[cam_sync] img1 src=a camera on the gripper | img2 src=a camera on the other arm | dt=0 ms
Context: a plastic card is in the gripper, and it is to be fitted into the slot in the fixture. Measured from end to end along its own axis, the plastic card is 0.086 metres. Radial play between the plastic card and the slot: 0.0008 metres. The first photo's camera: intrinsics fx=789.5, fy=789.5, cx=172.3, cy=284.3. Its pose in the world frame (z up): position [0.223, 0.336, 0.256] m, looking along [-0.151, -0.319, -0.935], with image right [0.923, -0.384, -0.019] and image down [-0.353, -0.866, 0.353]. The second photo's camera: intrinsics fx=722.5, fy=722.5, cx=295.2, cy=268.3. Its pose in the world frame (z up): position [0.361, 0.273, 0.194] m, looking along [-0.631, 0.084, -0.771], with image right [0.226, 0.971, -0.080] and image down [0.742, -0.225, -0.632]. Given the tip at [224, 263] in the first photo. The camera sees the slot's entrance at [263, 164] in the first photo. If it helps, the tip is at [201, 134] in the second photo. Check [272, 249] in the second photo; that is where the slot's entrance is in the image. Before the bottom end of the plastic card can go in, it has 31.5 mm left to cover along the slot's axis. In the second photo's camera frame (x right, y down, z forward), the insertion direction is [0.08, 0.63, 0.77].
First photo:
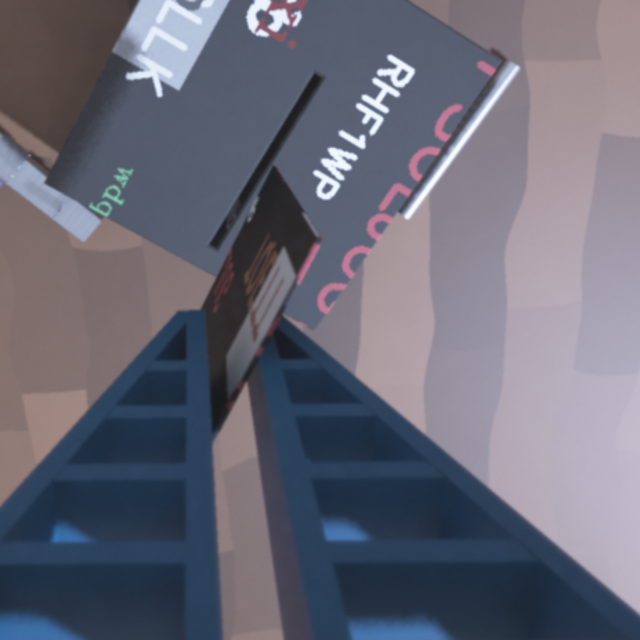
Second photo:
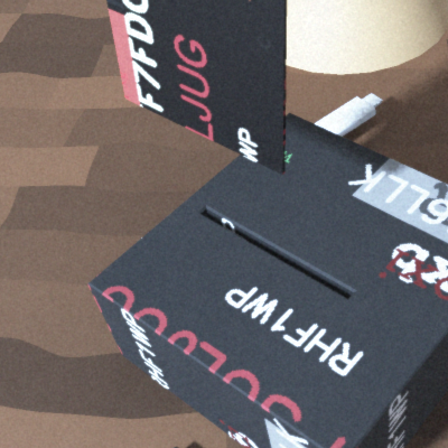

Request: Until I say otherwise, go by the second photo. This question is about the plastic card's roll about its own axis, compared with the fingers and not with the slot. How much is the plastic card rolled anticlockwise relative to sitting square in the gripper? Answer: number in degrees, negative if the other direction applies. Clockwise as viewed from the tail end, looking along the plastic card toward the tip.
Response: -26.3
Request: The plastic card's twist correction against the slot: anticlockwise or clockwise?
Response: The twist correction is clockwise.
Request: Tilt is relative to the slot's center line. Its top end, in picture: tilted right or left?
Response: right
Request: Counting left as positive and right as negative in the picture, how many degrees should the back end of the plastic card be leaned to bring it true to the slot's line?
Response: 5.9°
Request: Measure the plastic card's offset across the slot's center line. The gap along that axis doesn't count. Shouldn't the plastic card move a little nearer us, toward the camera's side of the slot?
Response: Yes
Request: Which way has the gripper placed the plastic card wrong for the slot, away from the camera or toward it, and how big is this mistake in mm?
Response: Away from the camera, 17.3 mm.
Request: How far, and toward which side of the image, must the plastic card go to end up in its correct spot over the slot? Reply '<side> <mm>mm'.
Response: right 13.2mm
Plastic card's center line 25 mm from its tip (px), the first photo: [226, 290]
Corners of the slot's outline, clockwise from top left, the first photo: [314, 72], [322, 77], [216, 249], [208, 245]
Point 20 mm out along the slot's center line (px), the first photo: [270, 181]
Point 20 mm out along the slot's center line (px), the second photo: [264, 200]
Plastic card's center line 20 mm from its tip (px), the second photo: [195, 70]
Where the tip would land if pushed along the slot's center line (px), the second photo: [220, 215]
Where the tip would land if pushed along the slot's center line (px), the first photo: [220, 227]
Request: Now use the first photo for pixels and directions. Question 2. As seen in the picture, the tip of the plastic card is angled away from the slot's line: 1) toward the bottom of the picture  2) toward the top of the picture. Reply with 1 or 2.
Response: 1
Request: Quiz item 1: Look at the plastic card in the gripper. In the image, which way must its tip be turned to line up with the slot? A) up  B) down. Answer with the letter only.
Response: A
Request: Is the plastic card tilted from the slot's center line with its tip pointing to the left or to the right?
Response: Right
